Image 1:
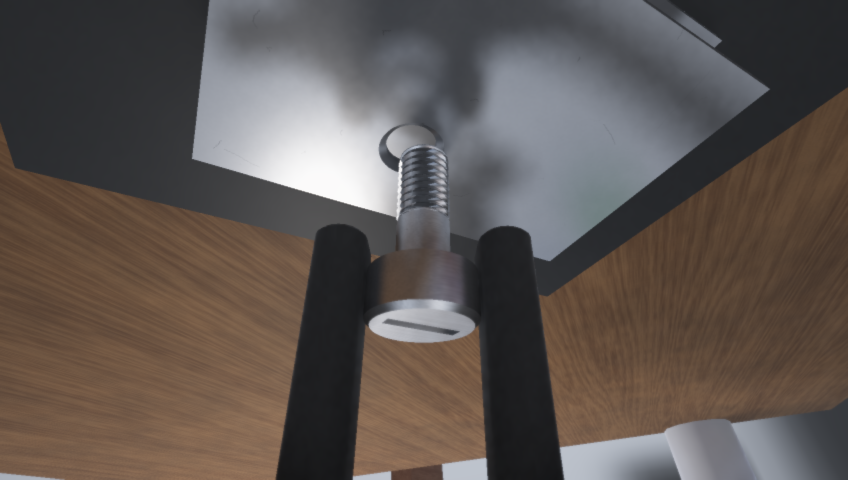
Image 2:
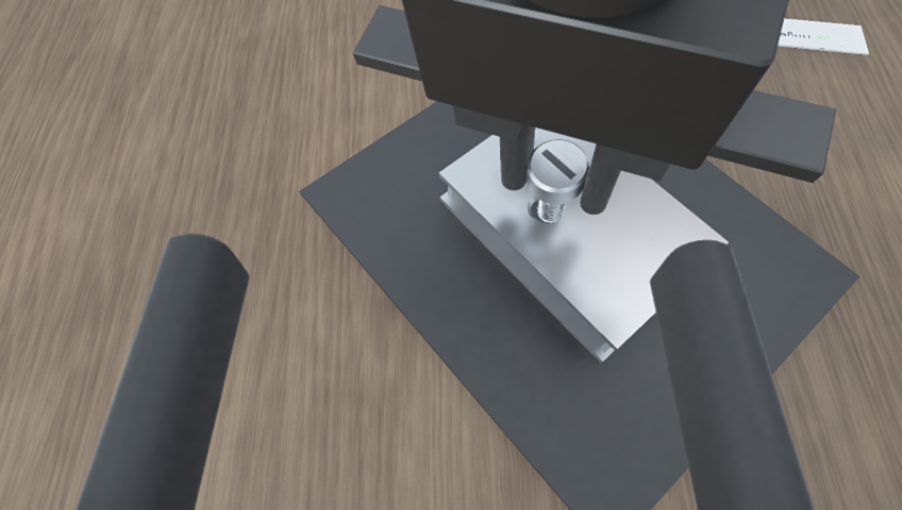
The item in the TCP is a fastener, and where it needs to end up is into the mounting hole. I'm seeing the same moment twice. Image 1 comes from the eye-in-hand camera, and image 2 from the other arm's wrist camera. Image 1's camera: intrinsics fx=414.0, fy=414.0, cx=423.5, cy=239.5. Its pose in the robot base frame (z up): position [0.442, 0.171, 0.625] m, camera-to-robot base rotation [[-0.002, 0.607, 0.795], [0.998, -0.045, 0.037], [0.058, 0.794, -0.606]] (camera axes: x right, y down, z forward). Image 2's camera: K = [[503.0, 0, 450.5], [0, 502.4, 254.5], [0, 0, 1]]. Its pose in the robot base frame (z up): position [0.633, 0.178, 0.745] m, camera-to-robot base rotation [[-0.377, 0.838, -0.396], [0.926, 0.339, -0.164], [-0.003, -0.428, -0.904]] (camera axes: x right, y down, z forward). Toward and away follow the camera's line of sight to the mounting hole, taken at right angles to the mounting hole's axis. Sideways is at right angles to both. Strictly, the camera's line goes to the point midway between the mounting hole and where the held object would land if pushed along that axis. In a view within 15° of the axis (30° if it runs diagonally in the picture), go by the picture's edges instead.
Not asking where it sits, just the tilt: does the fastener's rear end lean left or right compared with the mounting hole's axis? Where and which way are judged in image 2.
left
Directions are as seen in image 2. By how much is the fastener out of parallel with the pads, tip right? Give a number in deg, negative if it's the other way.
0
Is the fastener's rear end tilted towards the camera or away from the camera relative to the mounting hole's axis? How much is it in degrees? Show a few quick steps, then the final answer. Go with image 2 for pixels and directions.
If it were straight, the fastener would be seen about 32° from end-on
It's seen about 25° from end-on
Its rear end leans 32 - 25 = 7° towards the camera, so its tip points away from the camera
Answer: 7° towards
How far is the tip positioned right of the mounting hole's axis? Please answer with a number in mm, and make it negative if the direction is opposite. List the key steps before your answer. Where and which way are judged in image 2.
Tip at [550, 211], mounting hole at [544, 208]
Gap along the axis ≈ 1.8 mm
Pushed straight in, it lands at [549, 213]
Its miss has a component of 6.4 px right
Scale that way ≈ 2.23 px/mm
Offset = 6.4 / 2.23 = 2.9 mm
Answer: +2.9
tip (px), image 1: [424, 159]
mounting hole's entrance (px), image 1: [411, 150]
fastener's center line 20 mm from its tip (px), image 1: [423, 230]
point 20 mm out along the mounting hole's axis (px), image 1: [415, 212]
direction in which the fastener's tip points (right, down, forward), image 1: [0.01, -0.87, 0.50]
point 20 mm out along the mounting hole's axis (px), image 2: [552, 183]
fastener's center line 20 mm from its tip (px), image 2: [554, 190]
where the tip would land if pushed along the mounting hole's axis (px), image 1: [423, 154]
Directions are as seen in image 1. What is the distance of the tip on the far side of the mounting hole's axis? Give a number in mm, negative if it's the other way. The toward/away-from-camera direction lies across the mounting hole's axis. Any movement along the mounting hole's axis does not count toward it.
+1.7
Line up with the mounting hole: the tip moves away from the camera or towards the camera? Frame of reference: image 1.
towards
